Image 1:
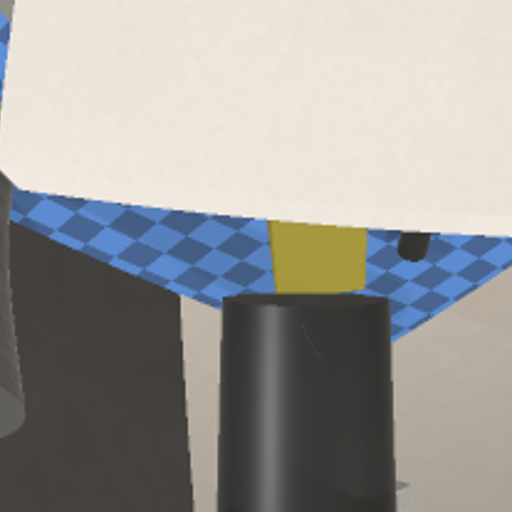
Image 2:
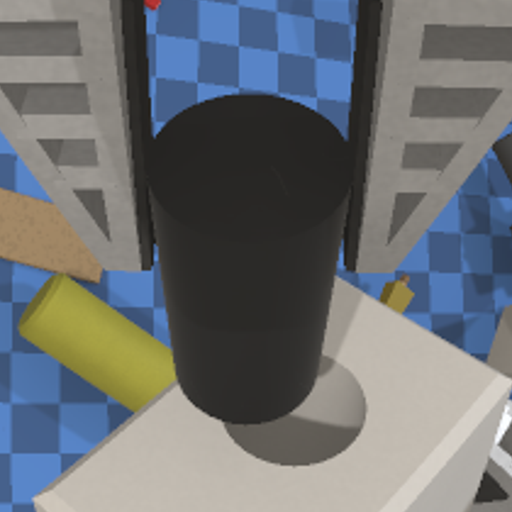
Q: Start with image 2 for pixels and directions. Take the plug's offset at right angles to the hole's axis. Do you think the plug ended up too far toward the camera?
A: Yes
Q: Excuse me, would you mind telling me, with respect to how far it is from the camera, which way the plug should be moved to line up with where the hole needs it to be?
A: Farther from the camera
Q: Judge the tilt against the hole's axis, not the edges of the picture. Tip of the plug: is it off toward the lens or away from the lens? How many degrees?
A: Away from the lens, 6°
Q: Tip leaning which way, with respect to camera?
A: Away from the camera.
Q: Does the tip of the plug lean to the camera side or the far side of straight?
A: It leans to the far side, by 6°.
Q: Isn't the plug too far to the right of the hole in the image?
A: No
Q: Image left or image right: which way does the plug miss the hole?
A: Image left
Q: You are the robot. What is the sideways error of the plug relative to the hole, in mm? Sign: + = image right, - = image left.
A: -5 mm
